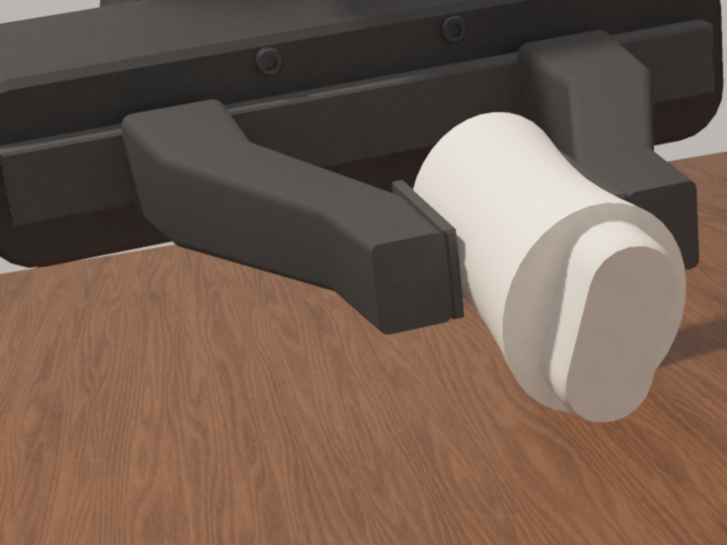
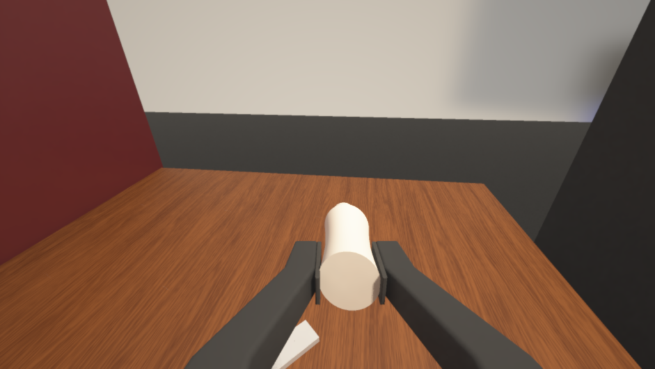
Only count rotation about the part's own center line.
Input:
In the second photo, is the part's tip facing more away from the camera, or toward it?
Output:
away
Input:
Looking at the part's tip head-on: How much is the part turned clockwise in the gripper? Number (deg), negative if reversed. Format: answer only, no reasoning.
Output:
18
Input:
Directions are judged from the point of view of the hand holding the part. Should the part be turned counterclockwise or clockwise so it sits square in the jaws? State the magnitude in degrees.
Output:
18° clockwise
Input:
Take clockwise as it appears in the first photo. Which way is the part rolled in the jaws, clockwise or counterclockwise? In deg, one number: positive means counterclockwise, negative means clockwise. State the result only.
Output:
-18
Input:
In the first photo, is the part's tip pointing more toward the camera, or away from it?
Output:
toward
